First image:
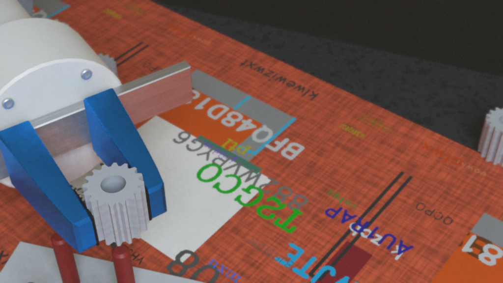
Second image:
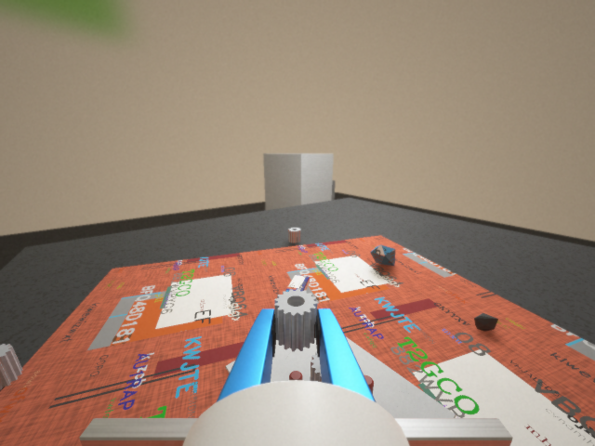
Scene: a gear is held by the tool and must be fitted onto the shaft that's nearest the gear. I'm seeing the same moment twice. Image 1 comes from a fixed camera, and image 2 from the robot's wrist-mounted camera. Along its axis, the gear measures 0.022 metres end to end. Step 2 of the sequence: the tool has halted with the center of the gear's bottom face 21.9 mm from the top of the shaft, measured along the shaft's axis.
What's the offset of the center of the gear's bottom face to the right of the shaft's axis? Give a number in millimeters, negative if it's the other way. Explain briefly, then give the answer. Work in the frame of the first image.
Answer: Lower end at (120, 223), shaft at (120, 249)
Gap along the axis ≈ 21.9 mm
Pushed straight on, it lands at (126, 259)
Its miss has a component of 4.7 px right
Scale that way ≈ 2.49 px/mm
Offset = 4.7 / 2.49 = 1.9 mm
Answer: +1.9
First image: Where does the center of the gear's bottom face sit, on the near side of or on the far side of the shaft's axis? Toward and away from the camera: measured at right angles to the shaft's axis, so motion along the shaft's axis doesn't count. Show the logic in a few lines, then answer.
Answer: The first image: lower end at (120, 223), shaft at (120, 249)
The second image: lower end at (295, 335), shaft at (295, 375)
Let g be the gap along the axis, d the offset away from the first image's camera, and s the offset to the right in the first image
s ≈ 1.9 mm
In the first image it looks 9.9 mm out along the axis: 0.65 g + 0.76 d = 9.9
In the second image it looks 18.5 mm out along the axis: 0.64 g - 0.73 d + 0.25 s = 18.5
Solving: g = 21.8 mm, d = -5.6 mm
Answer: Near side
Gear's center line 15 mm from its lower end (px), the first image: (115, 197)
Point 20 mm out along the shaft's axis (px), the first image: (114, 217)
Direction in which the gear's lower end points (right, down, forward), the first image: [0.00, 0.74, 0.68]
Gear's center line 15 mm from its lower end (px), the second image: (295, 312)
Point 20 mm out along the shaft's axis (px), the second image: (295, 346)
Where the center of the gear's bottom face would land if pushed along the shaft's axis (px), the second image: (295, 365)
